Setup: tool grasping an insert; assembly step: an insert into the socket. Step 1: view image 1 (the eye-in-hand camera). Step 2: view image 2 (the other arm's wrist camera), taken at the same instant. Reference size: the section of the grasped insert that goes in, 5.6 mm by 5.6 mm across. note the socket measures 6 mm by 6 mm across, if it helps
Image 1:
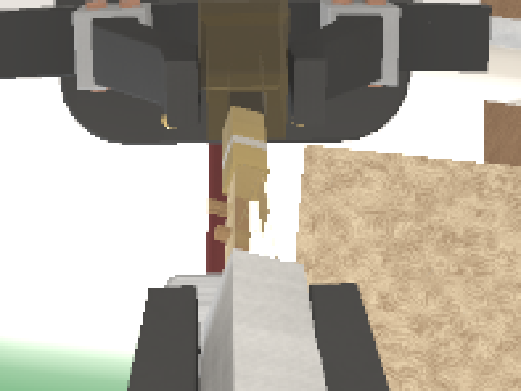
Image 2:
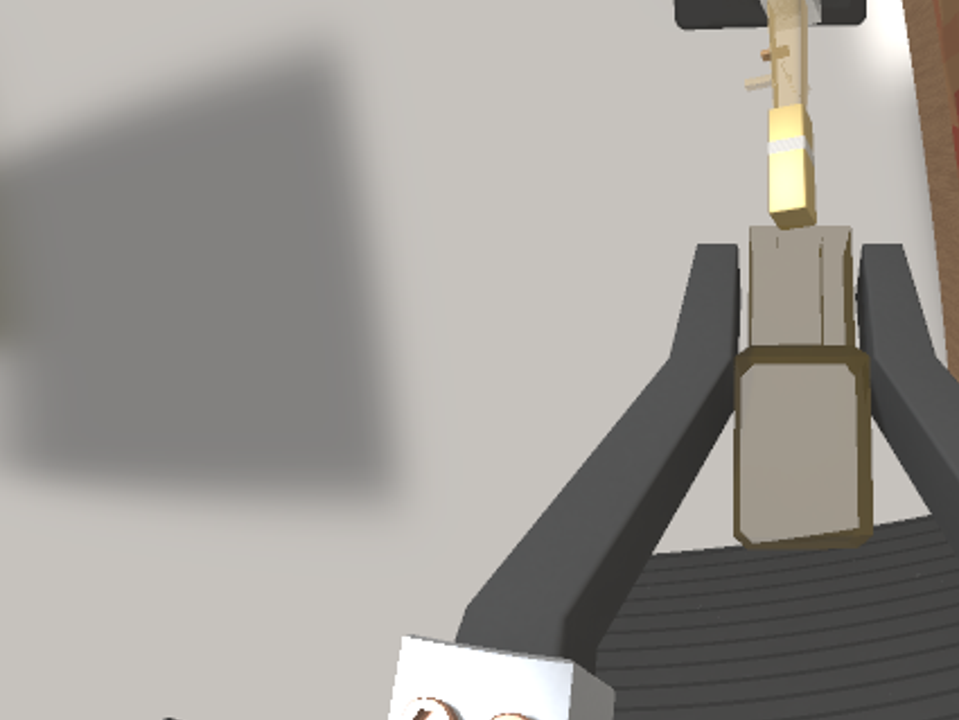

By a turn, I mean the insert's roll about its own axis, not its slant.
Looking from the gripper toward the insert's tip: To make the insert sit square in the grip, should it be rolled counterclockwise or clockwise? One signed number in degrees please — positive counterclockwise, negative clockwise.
17
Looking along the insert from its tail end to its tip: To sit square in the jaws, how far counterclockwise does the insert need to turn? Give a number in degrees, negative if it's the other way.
17
